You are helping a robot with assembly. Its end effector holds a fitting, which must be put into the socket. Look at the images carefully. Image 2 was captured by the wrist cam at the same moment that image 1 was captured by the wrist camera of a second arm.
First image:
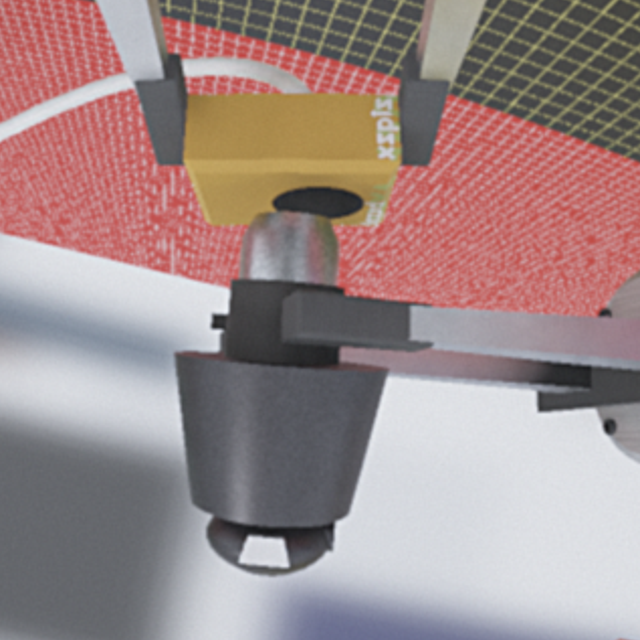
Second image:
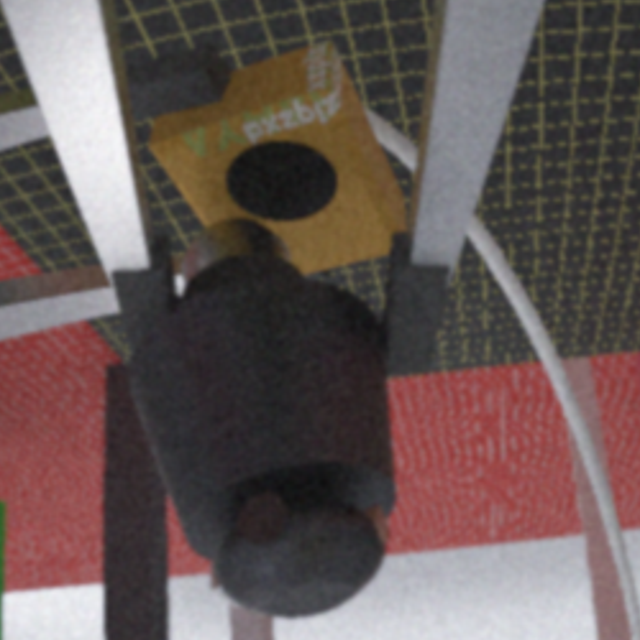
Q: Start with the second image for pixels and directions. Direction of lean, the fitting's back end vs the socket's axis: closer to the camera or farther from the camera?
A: Closer
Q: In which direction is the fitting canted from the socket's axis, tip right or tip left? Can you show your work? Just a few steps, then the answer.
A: Tip at [232, 247]
50 mm back along its center line: [285, 487]
If it were straight, that would be at [210, 495]
The difference has a component of 74.0 px right
At about 6.83 px/mm, that's 74.0 / 6.83 = 10.8 mm
Its back end leans asin(10.8 / 50) = 12° that way, so its tip points left
Answer: Left
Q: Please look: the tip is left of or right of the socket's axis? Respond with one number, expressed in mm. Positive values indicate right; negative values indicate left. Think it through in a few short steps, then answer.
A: Tip at [232, 247], socket at [281, 182]
Gap along the axis ≈ 7.4 mm
Pushed straight in, it lands at [234, 218]
Its miss has a component of 43.5 px left
Scale that way ≈ 5.64 px/mm
Offset = 43.5 / 5.64 = 7.7 mm
Answer: -7.7
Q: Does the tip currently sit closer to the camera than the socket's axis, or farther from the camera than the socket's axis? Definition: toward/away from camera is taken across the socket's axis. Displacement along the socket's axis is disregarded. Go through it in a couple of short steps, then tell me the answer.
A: The second image: tip at [232, 247], socket at [281, 182]
The first image: tip at [293, 218], socket at [318, 204]
Let g be the gap along the axis, d the offset away from the second image's camera, and s the offset to the right in the second image
s ≈ -7.7 mm
In the second image it looks 12.0 mm out along the axis: 0.67 g + 0.74 d + 0.03 s = 12.0
In the first image it looks 2.7 mm out along the axis: 0.93 g - 0.18 d + 0.32 s = 2.7
Solving: g = 7.4 mm, d = 9.8 mm
Answer: Farther
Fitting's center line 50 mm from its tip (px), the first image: [272, 477]
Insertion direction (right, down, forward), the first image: [0.00, -0.97, 0.23]
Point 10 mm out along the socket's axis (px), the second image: [279, 221]
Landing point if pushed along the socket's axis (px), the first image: [293, 182]
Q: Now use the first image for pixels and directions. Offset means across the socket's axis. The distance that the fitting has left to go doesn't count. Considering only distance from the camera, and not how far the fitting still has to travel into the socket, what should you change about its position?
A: Move it farther from the camera
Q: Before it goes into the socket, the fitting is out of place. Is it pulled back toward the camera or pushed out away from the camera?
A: Pulled back
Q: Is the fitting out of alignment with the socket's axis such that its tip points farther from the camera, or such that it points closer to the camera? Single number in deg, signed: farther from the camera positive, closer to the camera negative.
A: -12
